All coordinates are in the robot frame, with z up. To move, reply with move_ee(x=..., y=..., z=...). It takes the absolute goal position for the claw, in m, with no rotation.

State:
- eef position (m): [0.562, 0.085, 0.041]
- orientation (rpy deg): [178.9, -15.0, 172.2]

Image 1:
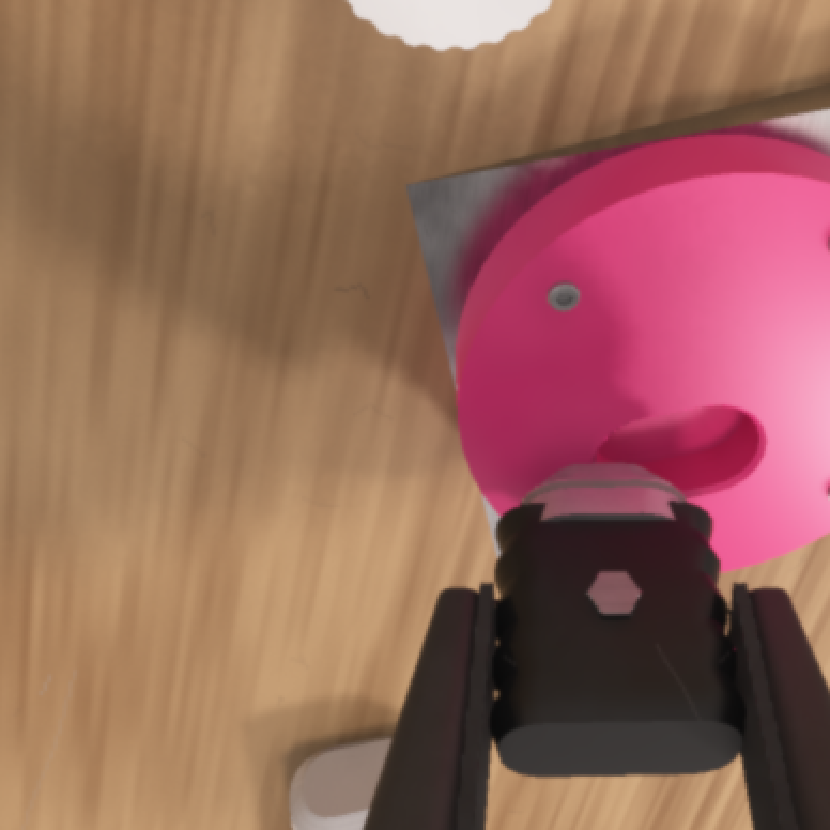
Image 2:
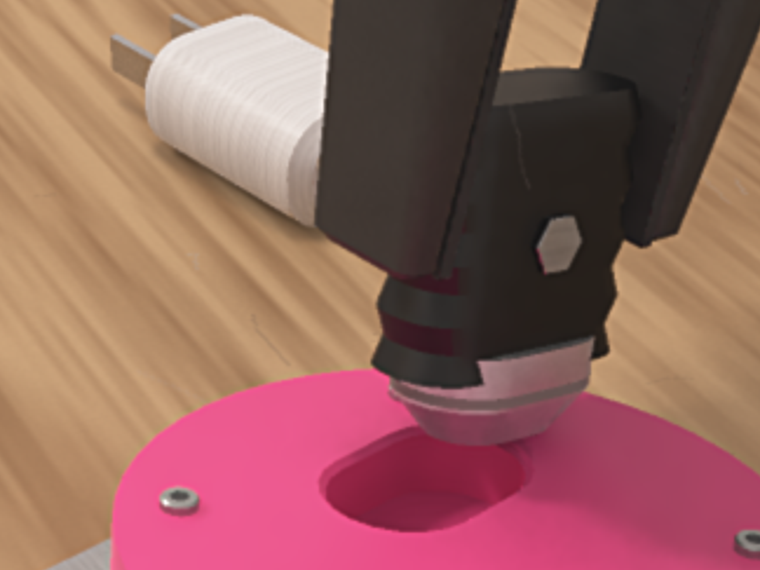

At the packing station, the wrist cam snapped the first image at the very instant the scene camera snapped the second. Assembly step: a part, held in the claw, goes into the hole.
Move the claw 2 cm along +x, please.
move_ee(x=0.582, y=0.085, z=0.041)
